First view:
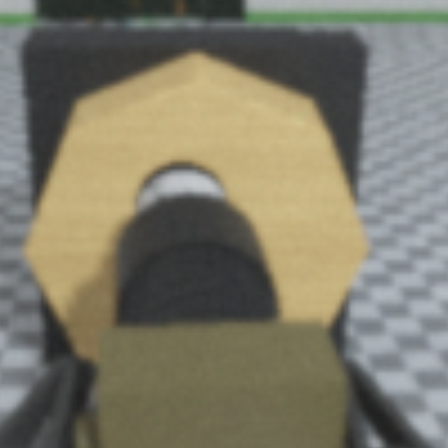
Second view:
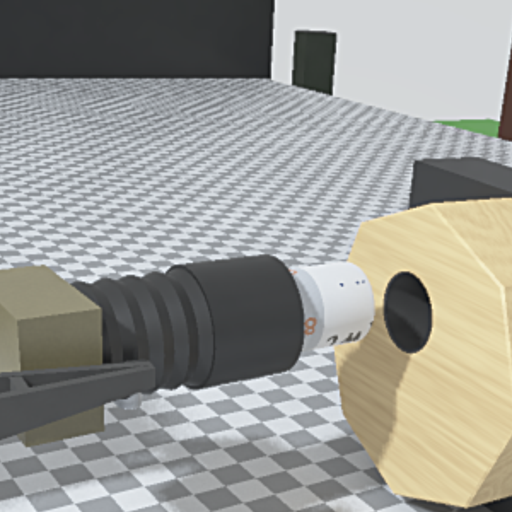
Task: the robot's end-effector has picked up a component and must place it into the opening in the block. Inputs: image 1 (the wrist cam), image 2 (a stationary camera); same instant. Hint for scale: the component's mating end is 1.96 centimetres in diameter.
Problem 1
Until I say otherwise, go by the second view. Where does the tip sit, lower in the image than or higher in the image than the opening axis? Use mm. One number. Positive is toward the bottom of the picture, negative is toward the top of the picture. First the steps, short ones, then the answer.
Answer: Tip at (351, 301), opening at (407, 312)
Gap along the axis ≈ 17.5 mm
Pushed straight in, it lands at (409, 294)
Its miss has a component of 18.0 px toward the top of the picture
Scale that way ≈ 3.97 px/mm
Offset = 18.0 / 3.97 = 4.5 mm
=> -4.5
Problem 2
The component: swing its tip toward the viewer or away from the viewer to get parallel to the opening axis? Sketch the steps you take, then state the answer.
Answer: Tip at (351, 301)
50 mm back along its center line: (164, 331)
If it were straight, that would be at (159, 326)
The difference has a component of 4.2 px toward the viewer
At about 1.69 px/mm, that's 4.2 / 1.69 = 2.5 mm
Its rear end leans asin(2.5 / 50) = 3° that way, so its tip points away from the viewer
=> toward
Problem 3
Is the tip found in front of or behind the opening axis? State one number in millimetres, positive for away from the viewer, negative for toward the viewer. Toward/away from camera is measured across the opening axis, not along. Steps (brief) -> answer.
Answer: The second view: tip at (351, 301), opening at (407, 312)
The first view: tip at (182, 214), opening at (181, 205)
Let g be the gap along the axis, d the offset away from the second view's camera, and s the offset downward in the second view
s ≈ -4.5 mm
In the second view it looks 13.0 mm out along the axis: 0.81 g + 0.59 d + 0.01 s = 13.0
In the first view it looks 0.0 mm across the axis (right is positive): -0.92 d + 0.39 s = 0.0
Solving: g = 17.5 mm, d = -1.9 mm
=> -1.9
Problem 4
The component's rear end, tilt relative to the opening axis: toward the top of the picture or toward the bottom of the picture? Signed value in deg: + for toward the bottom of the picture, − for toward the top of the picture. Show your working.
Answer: Tip at (351, 301)
50 mm back along its center line: (164, 331)
If it were straight, that would be at (159, 326)
The difference has a component of 5.0 px toward the bottom of the picture
At about 4.65 px/mm, that's 5.0 / 4.65 = 1.1 mm
Its rear end leans asin(1.1 / 50) = 1° that way, so its tip points toward the top of the picture
=> 1
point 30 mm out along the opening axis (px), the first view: (182, 261)
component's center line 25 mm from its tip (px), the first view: (190, 266)
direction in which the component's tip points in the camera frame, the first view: [-0.10, -0.43, 0.90]
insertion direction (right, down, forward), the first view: [-0.05, -0.43, 0.90]
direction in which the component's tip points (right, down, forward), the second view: [0.83, -0.19, 0.52]
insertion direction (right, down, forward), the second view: [0.86, -0.16, 0.48]
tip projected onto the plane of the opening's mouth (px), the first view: (181, 184)
